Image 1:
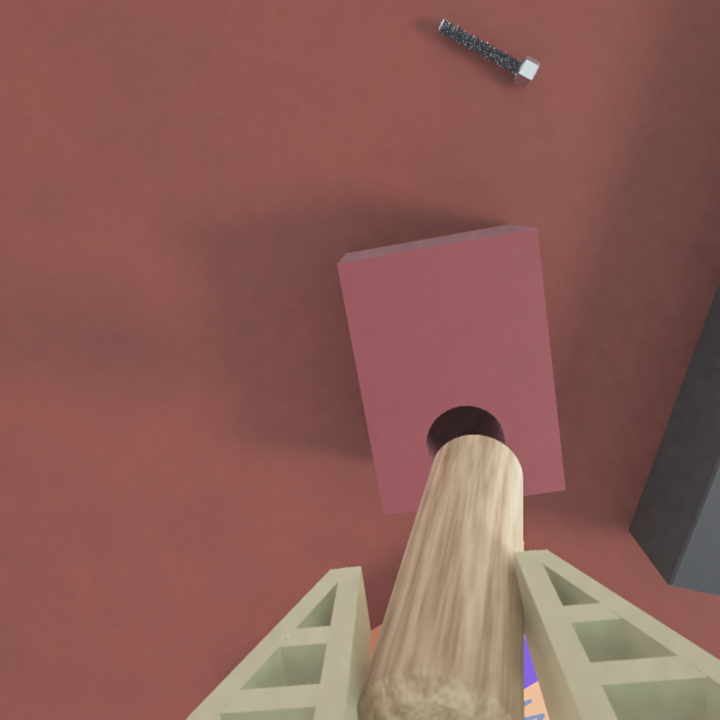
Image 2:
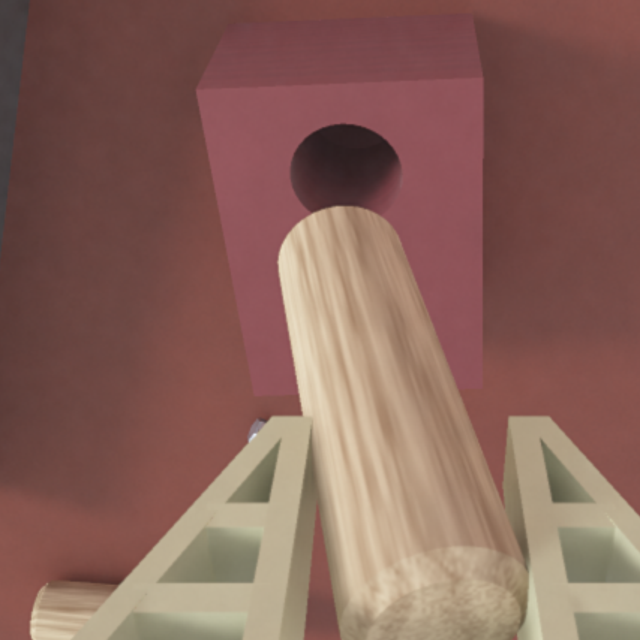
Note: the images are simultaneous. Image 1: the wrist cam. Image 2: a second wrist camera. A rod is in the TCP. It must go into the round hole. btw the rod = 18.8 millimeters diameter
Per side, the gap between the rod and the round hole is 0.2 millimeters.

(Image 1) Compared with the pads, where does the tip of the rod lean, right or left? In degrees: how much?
Right, 12 degrees
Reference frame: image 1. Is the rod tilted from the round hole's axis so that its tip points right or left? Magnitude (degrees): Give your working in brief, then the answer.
Tip at [476, 472]
50 mm back along its center line: [451, 637]
If it were straight, that would be at [529, 633]
The difference has a component of 75.9 px left
At about 7.53 px/mm, that's 75.9 / 7.53 = 10.1 mm
Its rear end leans asin(10.1 / 50) = 12° that way, so its tip points right
Answer: Right, 12 degrees
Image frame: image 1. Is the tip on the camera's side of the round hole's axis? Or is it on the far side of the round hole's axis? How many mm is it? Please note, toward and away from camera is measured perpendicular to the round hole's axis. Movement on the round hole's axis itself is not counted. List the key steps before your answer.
Image 1: tip at [476, 472], round hole at [465, 442]
Image 2: tip at [339, 254], round hole at [346, 176]
Let g be the gap along the axis, d the offset away from image 1's camera, and s the offset to the right in image 1
s ≈ 0.3 mm
In image 1 it looks 6.6 mm out along the axis: 0.39 g + 0.92 d = 6.6
In image 2 it looks 11.9 mm out along the axis: 0.46 g - 0.83 d + 0.31 s = 11.9
Solving: g = 21.9 mm, d = -2.1 mm
Answer: Camera's side, 2.1 mm
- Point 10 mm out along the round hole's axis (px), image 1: [470, 459]
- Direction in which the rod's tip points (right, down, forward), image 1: [0.25, -0.27, 0.93]
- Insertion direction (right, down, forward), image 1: [0.05, -0.24, 0.97]
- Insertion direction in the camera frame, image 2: [0.00, -0.59, 0.81]
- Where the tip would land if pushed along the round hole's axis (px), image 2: [347, 187]
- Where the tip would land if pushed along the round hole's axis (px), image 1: [464, 434]
